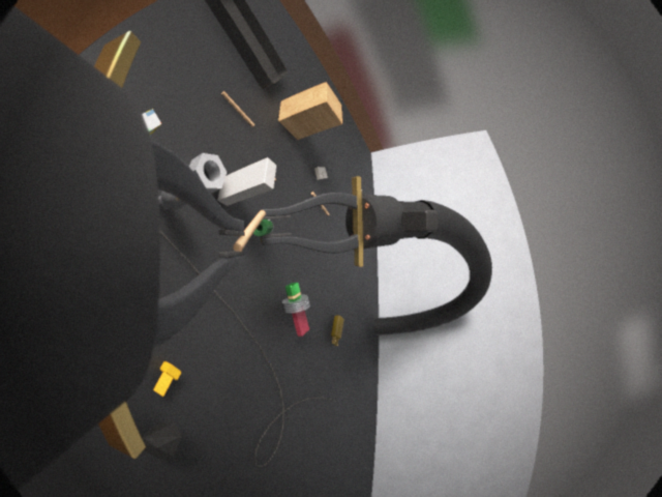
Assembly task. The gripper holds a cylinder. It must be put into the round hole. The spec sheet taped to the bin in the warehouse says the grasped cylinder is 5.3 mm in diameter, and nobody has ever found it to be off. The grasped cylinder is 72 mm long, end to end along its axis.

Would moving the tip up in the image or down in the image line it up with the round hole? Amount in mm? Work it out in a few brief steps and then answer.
Tip at (262, 213), round hole at (259, 227)
Gap along the axis ≈ 4.7 mm
Pushed straight in, it lands at (263, 213)
Its miss has a component of 14.2 px up in the image
Scale that way ≈ 1.19 px/mm
Offset = 14.2 / 1.19 = 11.9 mm
Answer: down, 11.9 mm
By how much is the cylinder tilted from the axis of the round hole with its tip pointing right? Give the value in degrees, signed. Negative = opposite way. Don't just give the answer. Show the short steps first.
Tip at (262, 213)
50 mm back along its center line: (247, 234)
If it were straight, that would be at (243, 212)
The difference has a component of 2.6 px right
At about 1.48 px/mm, that's 2.6 / 1.48 = 1.8 mm
Its rear end leans asin(1.8 / 50) = 2° that way, so its tip points left
Answer: -2
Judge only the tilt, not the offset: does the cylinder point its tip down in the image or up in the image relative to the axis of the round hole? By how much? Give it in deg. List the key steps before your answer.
Tip at (262, 213)
50 mm back along its center line: (247, 234)
If it were straight, that would be at (243, 212)
The difference has a component of 21.7 px down in the image
At about 1.59 px/mm, that's 21.7 / 1.59 = 13.6 mm
Its rear end leans asin(13.6 / 50) = 16° that way, so its tip points up in the image
Answer: up, 16 deg
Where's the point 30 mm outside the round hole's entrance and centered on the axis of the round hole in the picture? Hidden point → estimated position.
(248, 229)
